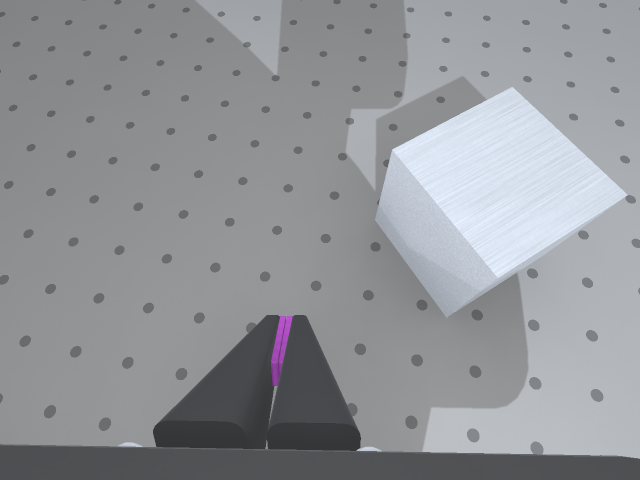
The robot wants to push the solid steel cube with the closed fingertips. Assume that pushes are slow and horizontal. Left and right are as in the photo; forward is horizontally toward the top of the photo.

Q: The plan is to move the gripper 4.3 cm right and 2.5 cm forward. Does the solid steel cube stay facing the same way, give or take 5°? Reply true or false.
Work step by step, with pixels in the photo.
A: The push goes from [286, 326] to [437, 241].
In the photo, it goes mostly right.
The center of mass is at [477, 209]. Projected to the push's height, it's at [470, 218].
The push's line passes through the center of mass.
Pushing right, through the center of mass, slides it with almost no turn.
Answer: true
